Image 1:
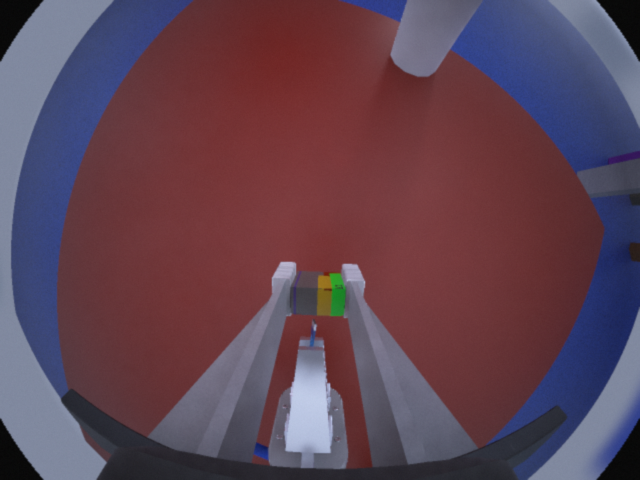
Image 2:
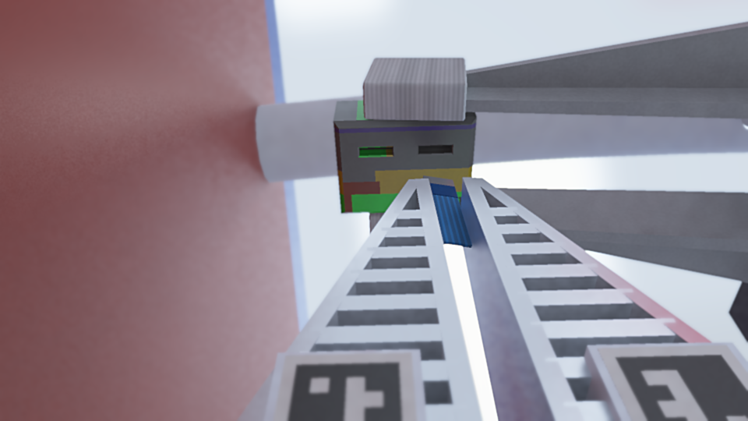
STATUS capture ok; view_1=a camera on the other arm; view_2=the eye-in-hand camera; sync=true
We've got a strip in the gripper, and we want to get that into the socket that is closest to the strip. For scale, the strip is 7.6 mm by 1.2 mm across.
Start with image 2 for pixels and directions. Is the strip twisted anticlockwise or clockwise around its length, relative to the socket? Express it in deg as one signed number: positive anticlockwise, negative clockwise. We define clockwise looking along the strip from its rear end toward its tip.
-10.8

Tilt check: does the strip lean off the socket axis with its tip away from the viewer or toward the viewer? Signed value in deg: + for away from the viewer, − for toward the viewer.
4.6

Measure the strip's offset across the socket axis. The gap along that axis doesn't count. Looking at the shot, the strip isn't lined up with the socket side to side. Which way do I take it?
Right

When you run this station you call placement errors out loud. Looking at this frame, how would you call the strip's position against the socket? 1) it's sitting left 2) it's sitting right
1

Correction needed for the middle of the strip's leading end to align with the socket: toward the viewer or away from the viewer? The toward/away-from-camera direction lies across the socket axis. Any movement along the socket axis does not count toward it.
Toward

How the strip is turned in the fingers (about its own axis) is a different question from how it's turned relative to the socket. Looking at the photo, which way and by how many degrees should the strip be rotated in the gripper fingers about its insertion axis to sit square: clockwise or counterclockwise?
counterclockwise, 10.8°

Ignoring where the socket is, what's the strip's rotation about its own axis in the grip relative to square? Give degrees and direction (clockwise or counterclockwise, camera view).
10.8° clockwise
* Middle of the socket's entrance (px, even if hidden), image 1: [307, 308]
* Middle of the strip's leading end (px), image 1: [314, 321]
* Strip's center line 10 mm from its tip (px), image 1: [312, 336]
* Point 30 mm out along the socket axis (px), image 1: [306, 351]
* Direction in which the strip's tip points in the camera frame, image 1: [0.12, -0.99, -0.09]
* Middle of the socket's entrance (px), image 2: [435, 150]
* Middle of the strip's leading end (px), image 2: [437, 179]
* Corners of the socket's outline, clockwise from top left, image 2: [418, 146], [452, 145], [451, 153], [418, 154]
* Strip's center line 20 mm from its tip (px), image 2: [446, 217]
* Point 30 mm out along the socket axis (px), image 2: [449, 211]
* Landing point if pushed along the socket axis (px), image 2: [434, 164]
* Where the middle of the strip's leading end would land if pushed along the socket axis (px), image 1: [314, 308]
